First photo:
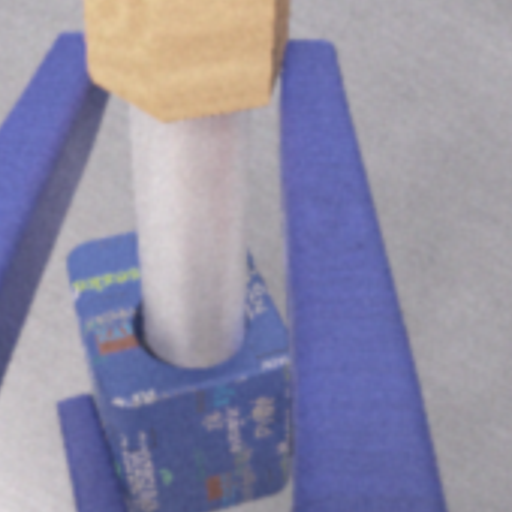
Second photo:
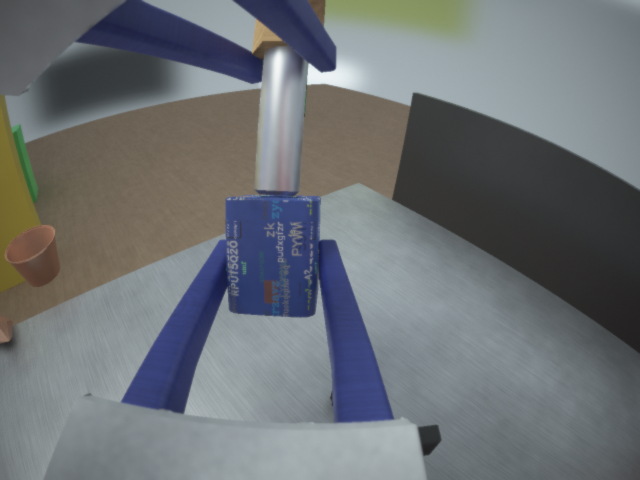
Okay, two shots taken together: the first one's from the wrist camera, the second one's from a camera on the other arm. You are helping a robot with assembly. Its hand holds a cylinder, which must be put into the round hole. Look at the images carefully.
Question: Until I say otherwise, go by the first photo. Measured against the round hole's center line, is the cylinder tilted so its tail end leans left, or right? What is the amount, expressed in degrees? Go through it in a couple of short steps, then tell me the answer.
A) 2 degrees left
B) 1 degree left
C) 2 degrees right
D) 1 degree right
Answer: Tip at x=195, y=335
50 mm back along its center line: x=191, y=146
If it were straight, that would be at x=181, y=147
The difference has a component of 10.5 px right
At about 5.82 px/mm, that's 10.5 / 5.82 = 1.8 mm
Its tail end leans asin(1.8 / 50) = 2° that way, so its tip points left
So: C
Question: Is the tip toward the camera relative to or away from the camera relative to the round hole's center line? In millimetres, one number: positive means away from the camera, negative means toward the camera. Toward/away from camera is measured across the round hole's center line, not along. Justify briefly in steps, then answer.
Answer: The first photo: tip at x=195, y=335, round hole at x=189, y=321
The second photo: tip at x=276, y=194, round hole at x=278, y=196
Let g be the gap along the axis, d the offset away from the first photo's camera, and s the offset to the right in the first photo
s ≈ 0.9 mm
In the first photo it looks -3.0 mm out along the axis: 0.65 g + 0.76 d = -3.0
In the second photo it looks 1.0 mm out along the axis: 1.0 g + 0.03 d - 0.01 s = 1.0
Solving: g = 1.2 mm, d = -4.9 mm
So: -4.9
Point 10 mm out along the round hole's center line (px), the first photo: x=187, y=289
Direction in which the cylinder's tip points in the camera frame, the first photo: [-0.07, 0.83, 0.55]
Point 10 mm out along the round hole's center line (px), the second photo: x=279, y=175
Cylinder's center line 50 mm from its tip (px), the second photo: x=283, y=87
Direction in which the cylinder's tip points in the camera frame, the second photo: [-0.06, 0.98, 0.17]
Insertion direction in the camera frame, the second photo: [-0.02, 0.99, 0.16]
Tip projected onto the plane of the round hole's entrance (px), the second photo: x=276, y=197
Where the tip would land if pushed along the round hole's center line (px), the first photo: x=195, y=338
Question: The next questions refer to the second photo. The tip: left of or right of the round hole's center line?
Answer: Left
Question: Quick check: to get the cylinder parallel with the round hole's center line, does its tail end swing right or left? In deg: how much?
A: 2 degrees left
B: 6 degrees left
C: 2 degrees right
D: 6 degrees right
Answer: A
